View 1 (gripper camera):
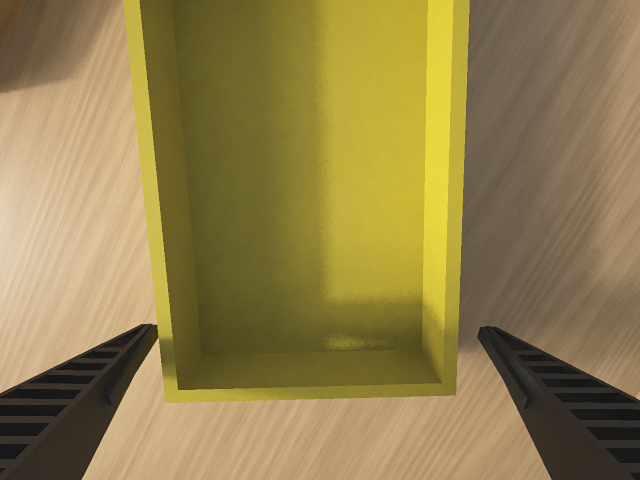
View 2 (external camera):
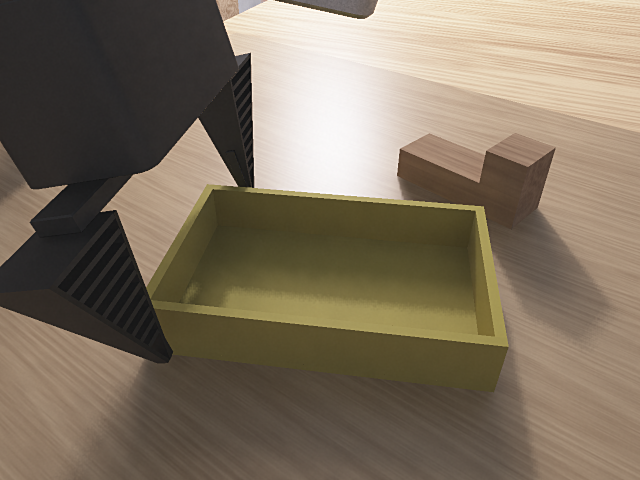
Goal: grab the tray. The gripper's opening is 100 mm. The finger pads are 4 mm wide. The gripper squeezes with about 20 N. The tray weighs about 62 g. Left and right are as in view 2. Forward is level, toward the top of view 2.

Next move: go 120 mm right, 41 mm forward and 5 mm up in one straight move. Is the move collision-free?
No.
